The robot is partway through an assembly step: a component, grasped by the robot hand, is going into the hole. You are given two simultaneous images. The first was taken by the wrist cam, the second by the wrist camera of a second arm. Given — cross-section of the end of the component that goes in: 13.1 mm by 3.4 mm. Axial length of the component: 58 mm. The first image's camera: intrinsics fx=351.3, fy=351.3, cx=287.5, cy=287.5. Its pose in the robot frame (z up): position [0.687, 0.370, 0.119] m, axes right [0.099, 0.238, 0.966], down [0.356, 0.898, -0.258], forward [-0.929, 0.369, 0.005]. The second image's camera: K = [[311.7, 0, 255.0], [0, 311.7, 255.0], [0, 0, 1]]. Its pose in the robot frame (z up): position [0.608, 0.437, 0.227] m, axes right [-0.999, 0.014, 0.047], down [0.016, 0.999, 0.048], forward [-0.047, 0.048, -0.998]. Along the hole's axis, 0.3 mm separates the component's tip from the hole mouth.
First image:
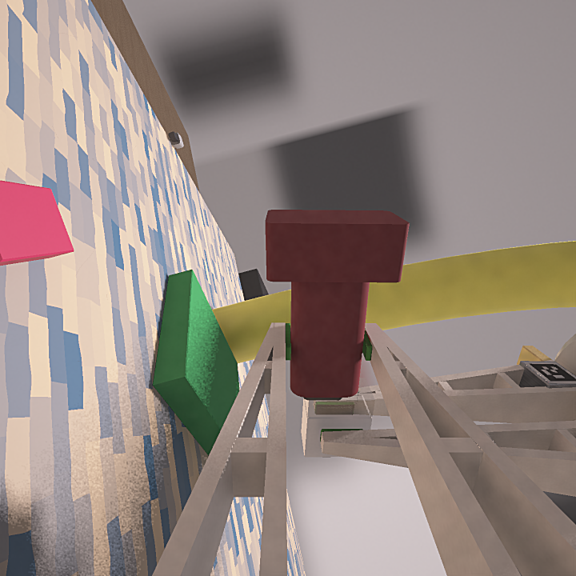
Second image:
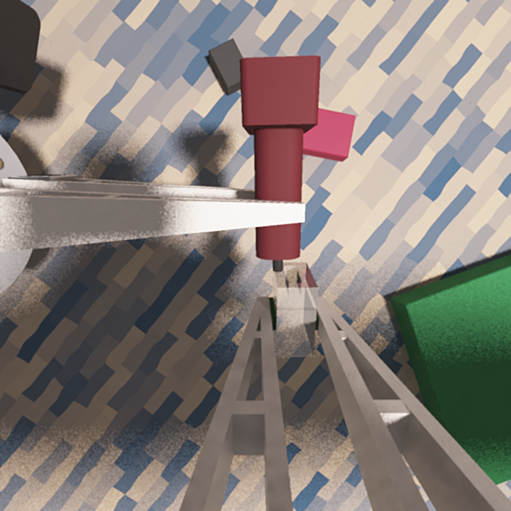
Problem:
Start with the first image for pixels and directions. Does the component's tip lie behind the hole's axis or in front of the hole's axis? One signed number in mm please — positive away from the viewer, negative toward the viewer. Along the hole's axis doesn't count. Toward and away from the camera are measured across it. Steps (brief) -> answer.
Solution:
The first image: tip at (322, 397), hole at (338, 388)
The second image: tip at (277, 265), hole at (293, 273)
Let g be the gap along the axis, d the offset away from the first image's camera, and s the offset to the right in the first image
s ≈ -4.9 mm
In the first image it looks -3.3 mm out along the axis: 0.81 g + 0.59 d + 0.01 s = -3.3
In the second image it looks -5.5 mm across the axis (right is positive): 1.0 d - 0.1 s = -5.5
Solving: g = 0.3 mm, d = -6.0 mm
Answer: -6.0

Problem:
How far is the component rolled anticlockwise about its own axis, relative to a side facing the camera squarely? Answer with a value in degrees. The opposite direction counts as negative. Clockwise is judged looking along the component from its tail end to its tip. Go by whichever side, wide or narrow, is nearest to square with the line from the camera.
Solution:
8

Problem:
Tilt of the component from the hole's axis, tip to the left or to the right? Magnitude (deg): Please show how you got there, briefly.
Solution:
Tip at (322, 397)
50 mm back along its center line: (331, 246)
If it were straight, that would be at (336, 245)
The difference has a component of 4.9 px to the left
At about 3.71 px/mm, that's 4.9 / 3.71 = 1.3 mm
Its tail end leans asin(1.3 / 50) = 1° that way, so its tip points to the right
Answer: right, 1°

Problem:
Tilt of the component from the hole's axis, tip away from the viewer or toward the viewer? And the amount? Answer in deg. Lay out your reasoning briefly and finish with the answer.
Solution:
If it were straight, the component would be seen about 53° from end-on
It's seen about 51° from end-on
Its tail end leans 53 - 51 = 2° toward the viewer, so its tip points away from the viewer
Answer: away, 2°

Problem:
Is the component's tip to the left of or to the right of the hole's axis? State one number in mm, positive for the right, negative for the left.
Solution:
-4.9

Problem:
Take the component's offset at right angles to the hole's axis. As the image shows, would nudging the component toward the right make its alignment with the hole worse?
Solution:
No
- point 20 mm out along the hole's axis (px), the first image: (344, 336)
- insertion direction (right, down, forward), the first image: [-0.04, 0.93, 0.35]
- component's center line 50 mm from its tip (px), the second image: (278, 106)
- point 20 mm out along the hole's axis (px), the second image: (295, 212)
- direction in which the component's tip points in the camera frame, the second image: [0.02, 0.96, 0.30]
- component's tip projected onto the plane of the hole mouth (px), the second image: (277, 266)
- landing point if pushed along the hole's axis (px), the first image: (322, 397)
